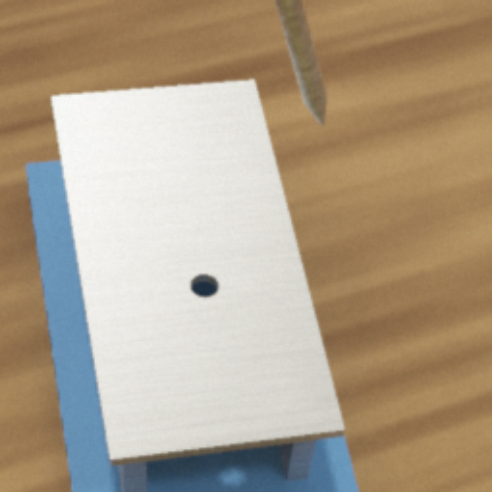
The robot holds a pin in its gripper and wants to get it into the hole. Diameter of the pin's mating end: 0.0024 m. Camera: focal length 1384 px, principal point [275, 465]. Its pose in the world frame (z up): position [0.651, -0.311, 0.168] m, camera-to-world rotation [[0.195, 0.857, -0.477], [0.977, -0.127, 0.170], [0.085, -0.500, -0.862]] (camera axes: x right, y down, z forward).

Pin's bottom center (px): [322, 124]
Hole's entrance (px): [204, 285]
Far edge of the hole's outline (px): [206, 273]
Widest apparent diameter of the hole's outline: 30 px
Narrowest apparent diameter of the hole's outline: 24 px
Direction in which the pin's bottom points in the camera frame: [0.23, 0.51, 0.83]
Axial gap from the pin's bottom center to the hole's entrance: 43 mm
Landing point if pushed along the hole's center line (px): [283, 366]
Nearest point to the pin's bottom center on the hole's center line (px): [221, 31]
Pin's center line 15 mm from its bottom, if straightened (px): [341, 6]

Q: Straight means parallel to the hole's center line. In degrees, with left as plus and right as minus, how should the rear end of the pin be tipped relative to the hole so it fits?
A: -18°

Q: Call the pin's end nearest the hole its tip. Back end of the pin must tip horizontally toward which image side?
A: Right

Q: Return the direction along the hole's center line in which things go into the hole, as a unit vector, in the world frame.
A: [0.00, 0.00, -1.00]

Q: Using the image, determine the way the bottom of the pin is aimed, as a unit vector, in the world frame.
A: [0.08, 0.30, -0.95]

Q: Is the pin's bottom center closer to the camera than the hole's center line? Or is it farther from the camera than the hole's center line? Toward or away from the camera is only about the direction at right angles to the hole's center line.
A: Closer

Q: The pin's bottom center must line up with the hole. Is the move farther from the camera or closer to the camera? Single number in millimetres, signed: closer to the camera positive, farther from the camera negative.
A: -11

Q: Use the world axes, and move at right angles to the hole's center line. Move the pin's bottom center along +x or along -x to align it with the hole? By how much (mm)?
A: -x, 14 mm

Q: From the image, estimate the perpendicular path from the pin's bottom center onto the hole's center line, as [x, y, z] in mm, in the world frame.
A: [-13.9, -7.7, 0.0]
